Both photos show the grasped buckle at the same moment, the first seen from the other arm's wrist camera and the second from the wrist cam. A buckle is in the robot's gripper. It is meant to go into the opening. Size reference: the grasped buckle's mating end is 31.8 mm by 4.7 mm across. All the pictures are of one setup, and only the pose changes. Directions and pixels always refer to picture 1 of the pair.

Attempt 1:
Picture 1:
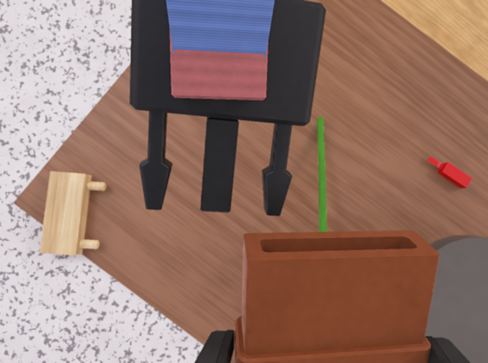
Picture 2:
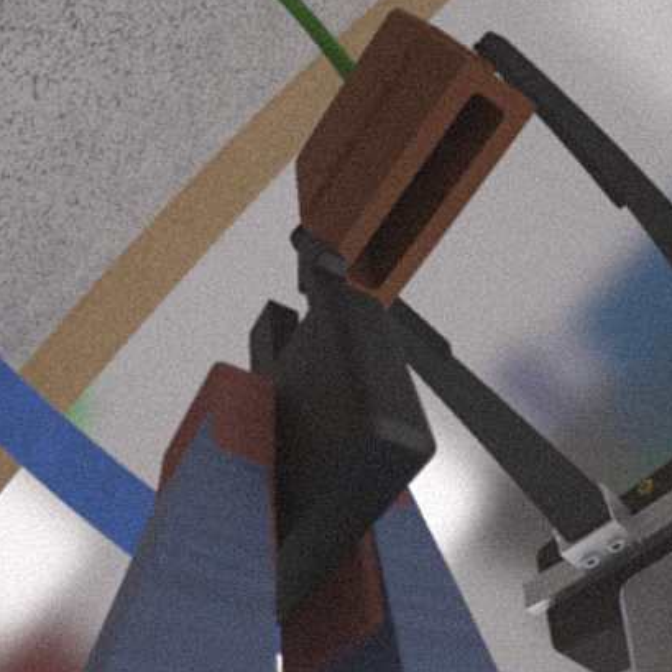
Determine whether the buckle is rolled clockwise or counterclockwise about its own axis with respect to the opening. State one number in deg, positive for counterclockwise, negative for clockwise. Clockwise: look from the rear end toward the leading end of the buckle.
2
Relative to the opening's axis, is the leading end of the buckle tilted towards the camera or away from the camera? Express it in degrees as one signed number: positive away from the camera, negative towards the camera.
-1
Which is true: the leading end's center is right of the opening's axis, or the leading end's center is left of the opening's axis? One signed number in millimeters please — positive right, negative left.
-26.9
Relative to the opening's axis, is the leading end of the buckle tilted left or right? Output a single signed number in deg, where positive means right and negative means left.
-4
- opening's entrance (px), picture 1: [339, 243]

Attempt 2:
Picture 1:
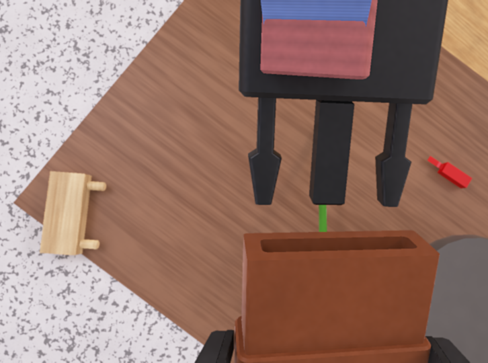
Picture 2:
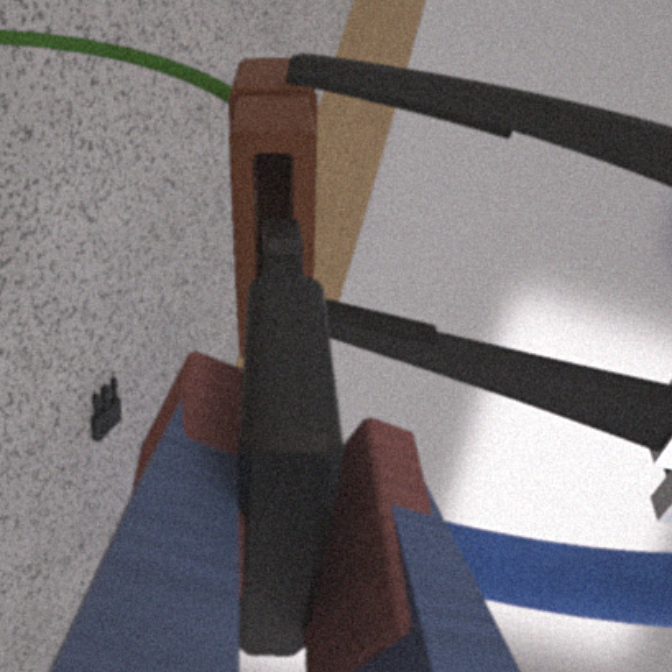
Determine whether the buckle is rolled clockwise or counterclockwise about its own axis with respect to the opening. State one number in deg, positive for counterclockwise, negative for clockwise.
-4
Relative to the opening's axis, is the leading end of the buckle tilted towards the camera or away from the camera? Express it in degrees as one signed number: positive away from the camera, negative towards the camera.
0
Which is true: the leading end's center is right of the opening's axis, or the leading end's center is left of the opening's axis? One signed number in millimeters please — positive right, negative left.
-3.4
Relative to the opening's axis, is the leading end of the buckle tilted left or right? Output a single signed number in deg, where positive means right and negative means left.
0
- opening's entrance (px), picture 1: [339, 243]

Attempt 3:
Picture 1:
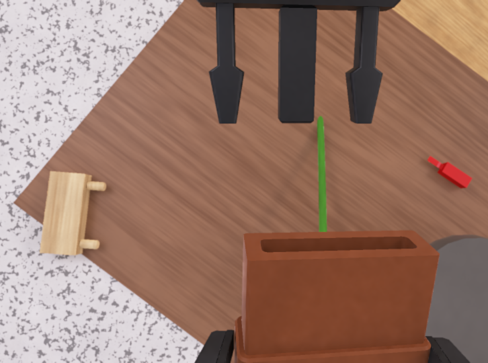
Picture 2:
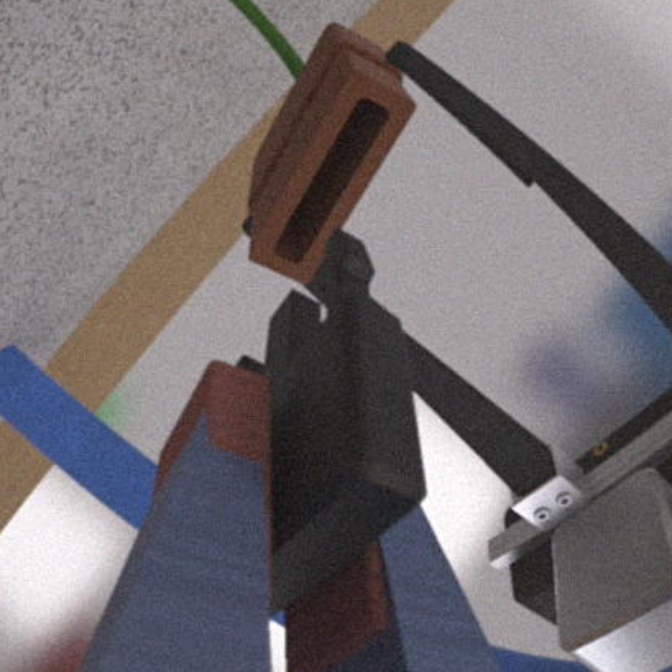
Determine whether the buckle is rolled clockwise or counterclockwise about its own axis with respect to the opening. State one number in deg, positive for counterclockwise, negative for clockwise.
-4
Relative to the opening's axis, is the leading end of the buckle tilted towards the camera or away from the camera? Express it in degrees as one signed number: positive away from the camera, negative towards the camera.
-1
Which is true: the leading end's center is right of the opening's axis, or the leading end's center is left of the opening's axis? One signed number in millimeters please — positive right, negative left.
-10.6
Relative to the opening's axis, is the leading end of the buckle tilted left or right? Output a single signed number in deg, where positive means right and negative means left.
2
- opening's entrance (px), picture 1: [339, 243]

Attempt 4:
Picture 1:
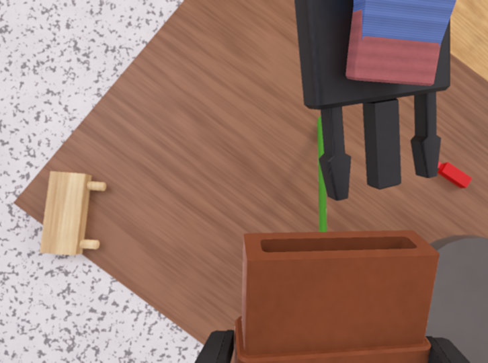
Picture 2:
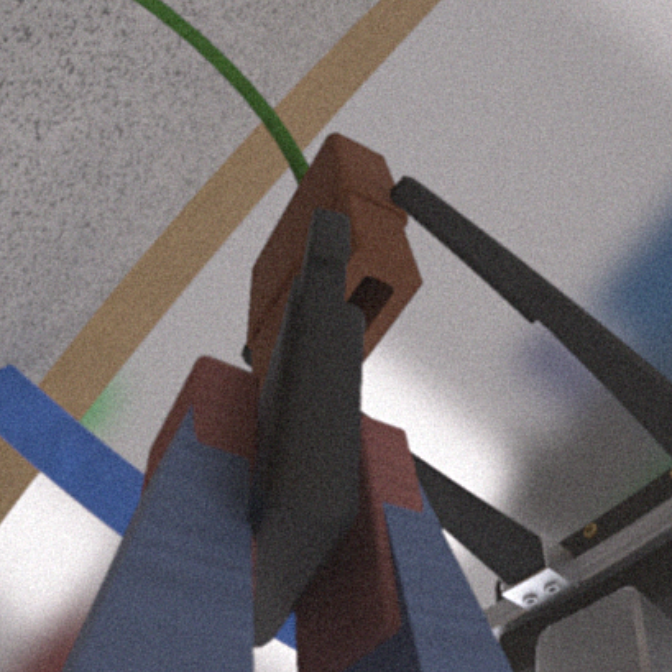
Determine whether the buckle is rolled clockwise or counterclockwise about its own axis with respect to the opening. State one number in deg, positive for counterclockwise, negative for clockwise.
14
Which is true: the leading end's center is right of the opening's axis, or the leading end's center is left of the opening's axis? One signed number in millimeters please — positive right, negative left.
8.3
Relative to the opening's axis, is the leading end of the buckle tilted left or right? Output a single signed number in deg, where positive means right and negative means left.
9
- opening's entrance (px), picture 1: [339, 243]

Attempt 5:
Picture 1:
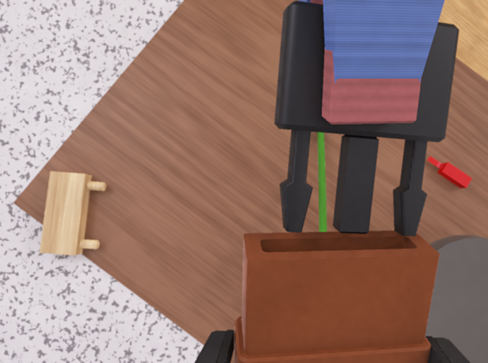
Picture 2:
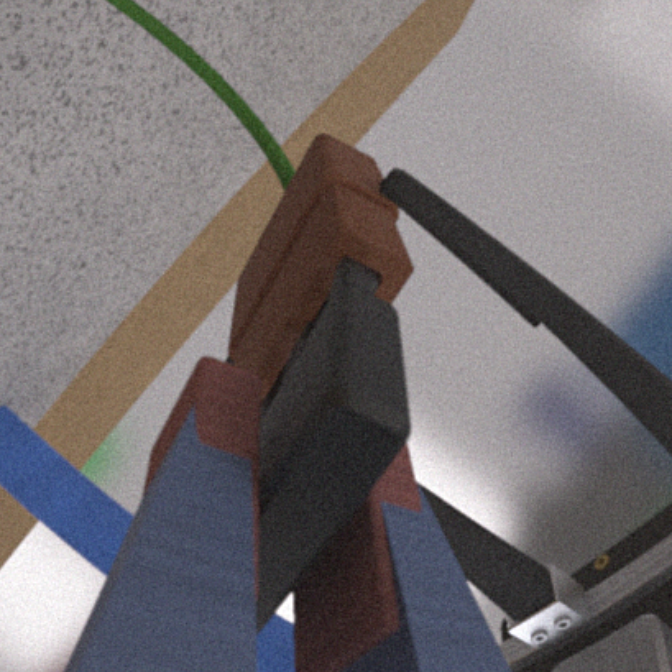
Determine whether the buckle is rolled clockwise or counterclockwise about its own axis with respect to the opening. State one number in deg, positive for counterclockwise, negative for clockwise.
2
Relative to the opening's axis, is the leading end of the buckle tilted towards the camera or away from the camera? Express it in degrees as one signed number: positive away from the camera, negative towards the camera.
-10
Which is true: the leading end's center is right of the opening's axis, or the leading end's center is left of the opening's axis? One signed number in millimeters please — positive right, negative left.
2.0
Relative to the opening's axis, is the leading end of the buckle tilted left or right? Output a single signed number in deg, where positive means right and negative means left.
0
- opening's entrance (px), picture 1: [339, 243]
